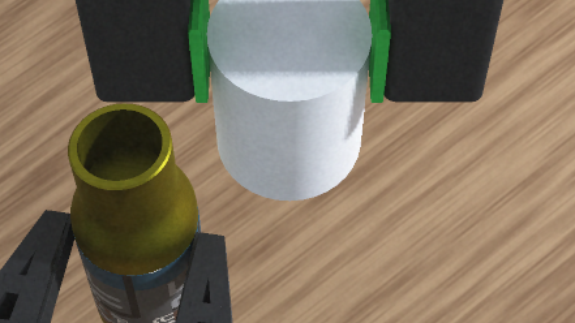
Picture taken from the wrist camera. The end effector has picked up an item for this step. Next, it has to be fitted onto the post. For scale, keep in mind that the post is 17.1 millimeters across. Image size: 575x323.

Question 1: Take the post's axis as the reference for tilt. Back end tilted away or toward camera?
toward
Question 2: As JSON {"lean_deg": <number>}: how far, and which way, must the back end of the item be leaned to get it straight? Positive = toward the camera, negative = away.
{"lean_deg": -3}
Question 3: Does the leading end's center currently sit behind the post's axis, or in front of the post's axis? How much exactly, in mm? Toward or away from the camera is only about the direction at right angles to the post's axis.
In front, 13.2 mm
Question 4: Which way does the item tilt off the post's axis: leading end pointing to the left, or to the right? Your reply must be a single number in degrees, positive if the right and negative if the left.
0
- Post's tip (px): (119, 144)
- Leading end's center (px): (288, 137)
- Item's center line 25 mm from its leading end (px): (289, 37)
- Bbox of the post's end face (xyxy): [67, 102, 171, 189]
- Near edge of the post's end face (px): (122, 188)
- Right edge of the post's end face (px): (171, 138)
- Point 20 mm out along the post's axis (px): (103, 70)
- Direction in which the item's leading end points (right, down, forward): [0.00, 0.57, 0.82]
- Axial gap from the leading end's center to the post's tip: 15.9 mm
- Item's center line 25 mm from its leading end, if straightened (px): (288, 30)
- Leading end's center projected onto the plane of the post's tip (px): (288, 193)
